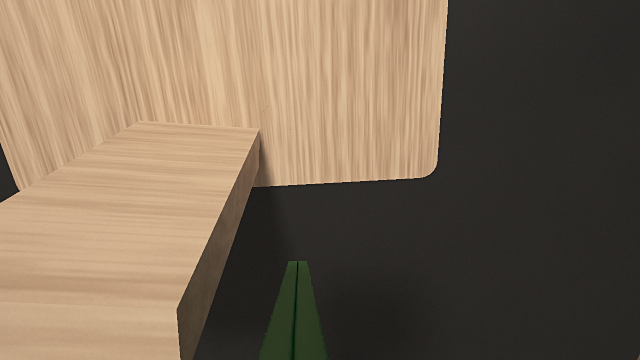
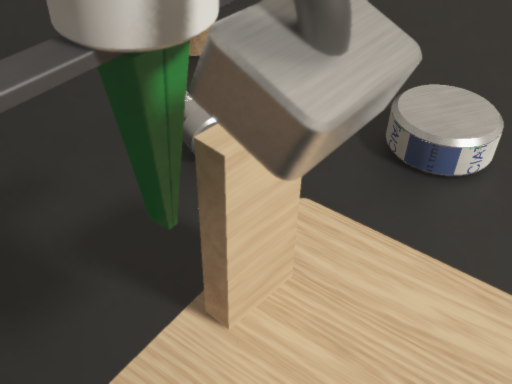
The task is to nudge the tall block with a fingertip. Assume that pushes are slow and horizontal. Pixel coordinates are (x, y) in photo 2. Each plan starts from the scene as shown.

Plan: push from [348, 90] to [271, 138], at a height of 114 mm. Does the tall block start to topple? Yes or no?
Yes

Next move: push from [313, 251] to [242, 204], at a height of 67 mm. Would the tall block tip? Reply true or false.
true
